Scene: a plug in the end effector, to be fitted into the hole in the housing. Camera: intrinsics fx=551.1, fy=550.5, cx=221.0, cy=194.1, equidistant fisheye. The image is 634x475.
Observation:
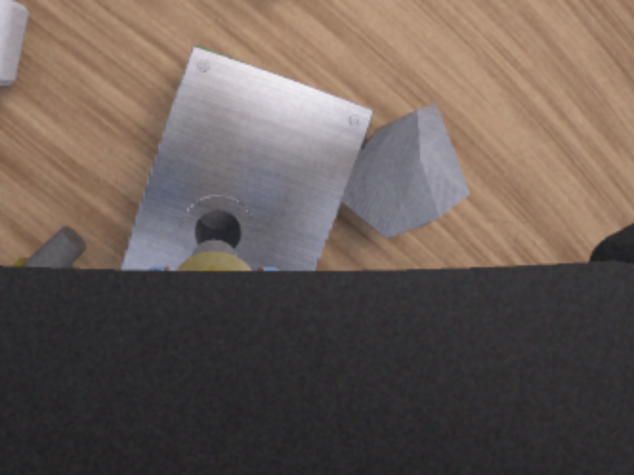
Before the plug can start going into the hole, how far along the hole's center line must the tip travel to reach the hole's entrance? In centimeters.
Unclear when looking along the axis: roughly 2.6 to 4.5 cm. A look from the side would settle it.
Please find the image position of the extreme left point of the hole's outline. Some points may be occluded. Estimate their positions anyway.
[194, 233]
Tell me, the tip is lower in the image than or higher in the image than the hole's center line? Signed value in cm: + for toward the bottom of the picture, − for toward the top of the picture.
0.0
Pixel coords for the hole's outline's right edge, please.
[241, 233]
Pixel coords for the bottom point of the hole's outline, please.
[217, 255]
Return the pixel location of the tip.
[214, 263]
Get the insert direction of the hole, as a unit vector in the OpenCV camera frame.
[-0.01, -0.18, 0.98]
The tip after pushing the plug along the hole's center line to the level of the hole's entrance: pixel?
[214, 233]
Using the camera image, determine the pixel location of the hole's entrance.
[217, 233]
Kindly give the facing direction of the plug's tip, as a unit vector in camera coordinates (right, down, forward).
[-0.01, -0.18, 0.98]
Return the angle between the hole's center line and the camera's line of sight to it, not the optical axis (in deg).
14
